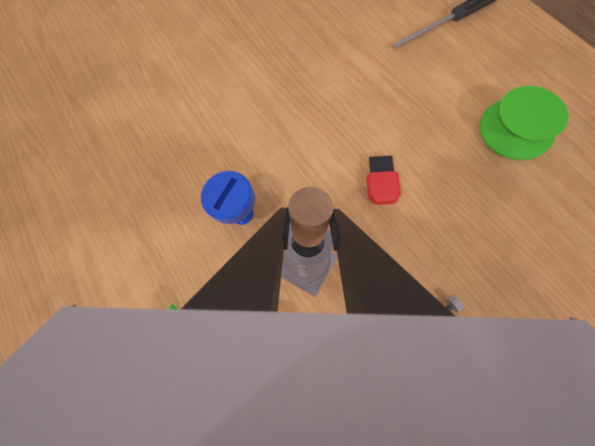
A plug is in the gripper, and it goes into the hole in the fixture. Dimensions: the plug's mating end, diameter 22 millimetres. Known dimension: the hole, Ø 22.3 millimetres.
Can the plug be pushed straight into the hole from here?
Yes. It's lined up and straight, so guide it straight in.

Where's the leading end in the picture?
(308,232)

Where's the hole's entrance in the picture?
(307,241)

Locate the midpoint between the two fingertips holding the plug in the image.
(309,213)

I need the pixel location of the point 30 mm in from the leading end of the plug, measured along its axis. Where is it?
(310,209)

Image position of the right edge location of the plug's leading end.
(324,233)

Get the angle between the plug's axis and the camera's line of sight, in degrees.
24 deg

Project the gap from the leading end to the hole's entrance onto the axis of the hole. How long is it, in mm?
15.1 mm

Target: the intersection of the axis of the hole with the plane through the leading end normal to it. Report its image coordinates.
(308,232)

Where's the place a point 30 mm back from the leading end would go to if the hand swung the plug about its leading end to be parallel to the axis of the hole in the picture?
(310,209)

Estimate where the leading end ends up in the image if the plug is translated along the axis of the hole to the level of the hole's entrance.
(307,241)
